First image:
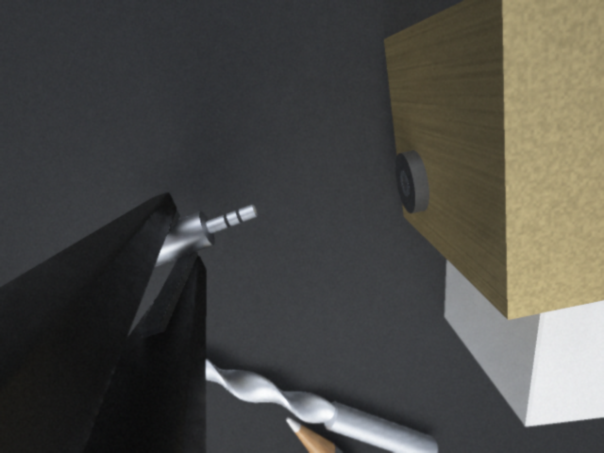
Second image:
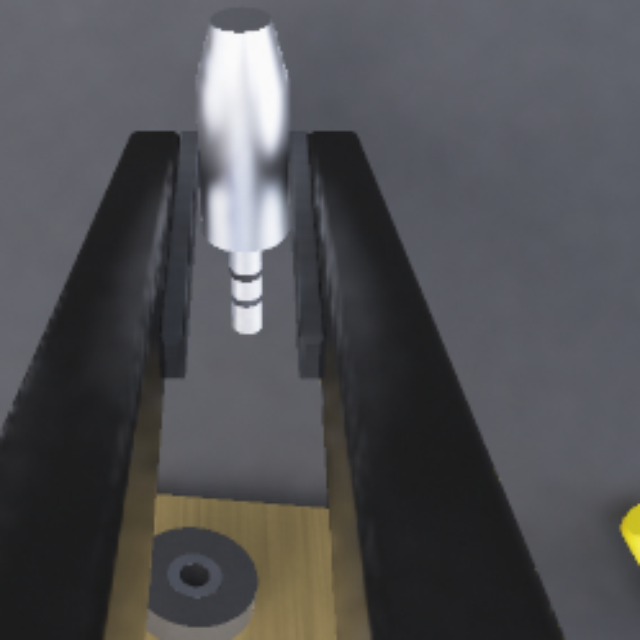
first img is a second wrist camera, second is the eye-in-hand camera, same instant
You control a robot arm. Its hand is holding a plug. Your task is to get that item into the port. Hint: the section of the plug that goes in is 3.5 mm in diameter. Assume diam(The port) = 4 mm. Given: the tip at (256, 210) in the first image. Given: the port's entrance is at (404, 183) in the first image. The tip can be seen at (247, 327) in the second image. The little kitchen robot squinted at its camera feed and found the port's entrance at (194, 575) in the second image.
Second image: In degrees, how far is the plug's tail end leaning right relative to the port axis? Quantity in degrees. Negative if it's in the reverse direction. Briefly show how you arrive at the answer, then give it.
Tip at (247, 327)
30 mm back along its center line: (242, 100)
If it were straight, that would be at (283, 97)
The difference has a component of 40.1 px left
At about 9.45 px/mm, that's 40.1 / 9.45 = 4.2 mm
Its tail end leans asin(4.2 / 30) = 8° that way, so its tip points right
So: -8
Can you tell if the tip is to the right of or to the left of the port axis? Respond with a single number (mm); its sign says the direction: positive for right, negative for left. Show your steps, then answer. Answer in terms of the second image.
Tip at (247, 327), port at (194, 575)
Gap along the axis ≈ 40.8 mm
Pushed straight in, it lands at (206, 585)
Its miss has a component of 13.4 px right
Scale that way ≈ 7.71 px/mm
Offset = 13.4 / 7.71 = 1.7 mm
So: 1.7
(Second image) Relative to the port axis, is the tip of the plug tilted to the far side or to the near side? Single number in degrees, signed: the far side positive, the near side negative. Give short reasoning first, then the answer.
If it were straight, the plug would be seen about 54° from end-on
It's seen about 52° from end-on
Its tail end leans 54 - 52 = 2° to the near side, so its tip points to the far side
So: 2
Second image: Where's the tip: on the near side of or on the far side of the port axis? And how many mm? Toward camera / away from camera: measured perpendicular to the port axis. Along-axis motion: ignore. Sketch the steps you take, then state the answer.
The second image: tip at (247, 327), port at (194, 575)
The first image: tip at (256, 210), port at (404, 183)
Let g be the gap along the axis, d the offset away from the second image's camera, and s the offset to the right in the second image
s ≈ 1.7 mm
In the second image it looks 27.3 mm out along the axis: 0.69 g + 0.72 d - 0.01 s = 27.3
In the first image it looks 38.8 mm out along the axis: 0.96 g + 0.24 d - 0.1 s = 38.8
Solving: g = 40.9 mm, d = -1.3 mm
So: near side, 1.3 mm
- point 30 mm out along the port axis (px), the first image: (296, 205)
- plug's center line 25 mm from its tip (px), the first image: (169, 242)
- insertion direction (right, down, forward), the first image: [0.98, -0.20, -0.01]
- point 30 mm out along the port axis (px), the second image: (222, 391)
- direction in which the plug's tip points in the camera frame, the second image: [0.02, 0.89, 0.46]
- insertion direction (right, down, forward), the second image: [-0.13, 0.90, 0.42]
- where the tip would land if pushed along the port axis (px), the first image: (405, 179)
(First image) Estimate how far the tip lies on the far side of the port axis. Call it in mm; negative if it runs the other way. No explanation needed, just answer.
-1.9
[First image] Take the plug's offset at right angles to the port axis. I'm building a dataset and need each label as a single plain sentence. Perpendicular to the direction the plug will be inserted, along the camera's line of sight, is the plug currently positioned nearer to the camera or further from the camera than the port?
It is positioned nearer to the camera.
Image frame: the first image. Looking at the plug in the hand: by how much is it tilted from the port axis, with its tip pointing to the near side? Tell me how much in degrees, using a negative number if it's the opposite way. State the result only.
0
